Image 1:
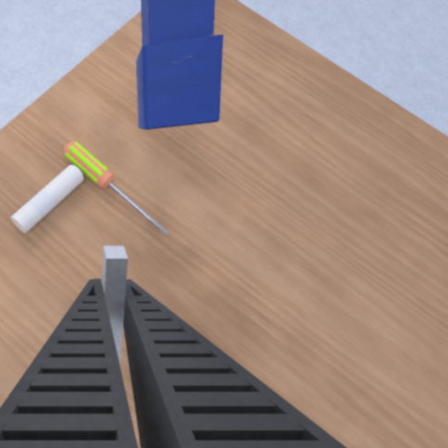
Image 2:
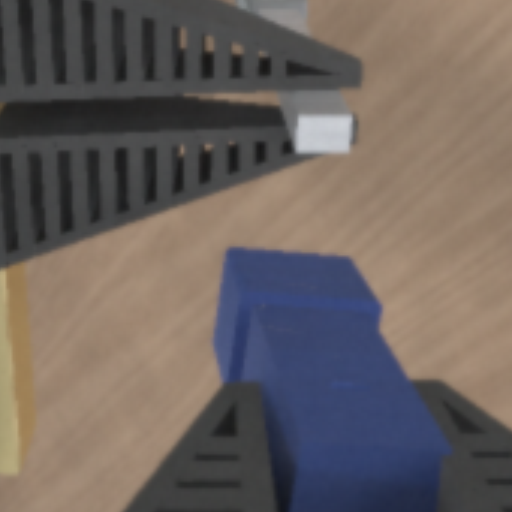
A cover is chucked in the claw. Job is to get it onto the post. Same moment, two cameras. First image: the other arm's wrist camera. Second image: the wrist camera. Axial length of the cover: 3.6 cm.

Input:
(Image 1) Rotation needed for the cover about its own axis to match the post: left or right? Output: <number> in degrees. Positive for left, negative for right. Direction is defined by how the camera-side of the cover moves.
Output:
-7
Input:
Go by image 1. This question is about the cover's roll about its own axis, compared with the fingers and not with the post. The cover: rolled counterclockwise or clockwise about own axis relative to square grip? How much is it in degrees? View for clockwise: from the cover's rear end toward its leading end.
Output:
Clockwise, 8 deg
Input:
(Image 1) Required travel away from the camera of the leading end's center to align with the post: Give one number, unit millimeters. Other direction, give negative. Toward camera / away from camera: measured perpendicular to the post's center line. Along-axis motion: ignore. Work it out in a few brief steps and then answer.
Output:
Image 1: leading end at (174, 125), post at (115, 252)
Image 2: leading end at (281, 302), post at (323, 134)
Let g be the gap along the axis, d the offset away from image 1's camera, and s the offset to the right in image 1
s ≈ 9.7 mm
In image 1 it looks 23.4 mm out along the axis: 0.9 g + 0.42 d - 0.03 s = 23.4
In image 2 it looks -10.8 mm across the axis (right is positive): 0.79 d - 0.61 s = -10.8
Solving: g = 29.2 mm, d = -6.2 mm
=> 6.2
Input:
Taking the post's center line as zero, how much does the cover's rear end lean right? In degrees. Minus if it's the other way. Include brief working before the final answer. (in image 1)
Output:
Leading end at (174, 125)
10 mm back along its center line: (174, 63)
If it were straight, that would be at (181, 62)
The difference has a component of 7.2 px left
At about 6.17 px/mm, that's 7.2 / 6.17 = 1.2 mm
Its rear end leans asin(1.2 / 10) = 7° that way, so its leading end points right
=> -7
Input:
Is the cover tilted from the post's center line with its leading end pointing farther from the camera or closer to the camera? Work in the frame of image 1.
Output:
Closer
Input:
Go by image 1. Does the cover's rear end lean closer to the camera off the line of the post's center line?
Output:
No
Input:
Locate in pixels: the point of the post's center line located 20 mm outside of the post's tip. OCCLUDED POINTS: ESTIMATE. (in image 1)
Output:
(120, 168)
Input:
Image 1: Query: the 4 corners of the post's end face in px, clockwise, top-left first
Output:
(103, 246), (123, 246), (128, 258), (106, 258)
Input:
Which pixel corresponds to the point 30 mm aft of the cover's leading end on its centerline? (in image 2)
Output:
(346, 455)
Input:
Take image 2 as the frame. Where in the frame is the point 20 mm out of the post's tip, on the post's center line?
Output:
(349, 197)
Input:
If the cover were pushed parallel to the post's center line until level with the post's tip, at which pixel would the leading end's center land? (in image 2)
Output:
(258, 192)
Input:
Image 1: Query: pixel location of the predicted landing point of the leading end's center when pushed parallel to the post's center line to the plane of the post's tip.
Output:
(157, 268)
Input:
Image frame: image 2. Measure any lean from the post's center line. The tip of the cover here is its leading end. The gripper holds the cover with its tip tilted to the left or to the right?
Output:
The tip is tilted to the left.
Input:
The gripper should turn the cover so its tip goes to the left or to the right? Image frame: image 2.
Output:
So the tip goes to the right.
